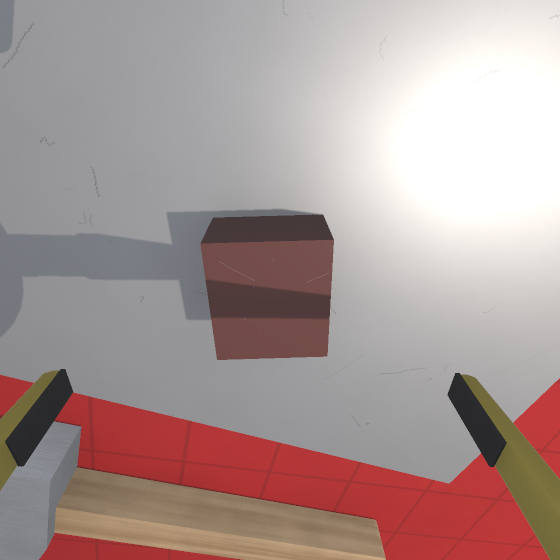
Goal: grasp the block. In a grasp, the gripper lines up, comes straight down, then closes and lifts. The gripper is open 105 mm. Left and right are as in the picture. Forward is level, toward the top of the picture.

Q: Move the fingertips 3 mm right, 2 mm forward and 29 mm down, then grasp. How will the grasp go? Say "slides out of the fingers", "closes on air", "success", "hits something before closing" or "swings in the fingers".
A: closes on air

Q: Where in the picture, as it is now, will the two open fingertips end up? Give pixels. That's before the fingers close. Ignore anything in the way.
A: [119, 314] and [422, 319]

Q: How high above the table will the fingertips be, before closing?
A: 34 mm

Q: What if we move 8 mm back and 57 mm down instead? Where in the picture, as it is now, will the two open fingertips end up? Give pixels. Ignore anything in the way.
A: [145, 295] and [386, 300]

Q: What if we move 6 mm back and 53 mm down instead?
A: [140, 297] and [390, 301]

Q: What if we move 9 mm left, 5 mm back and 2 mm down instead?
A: [46, 387] and [412, 390]
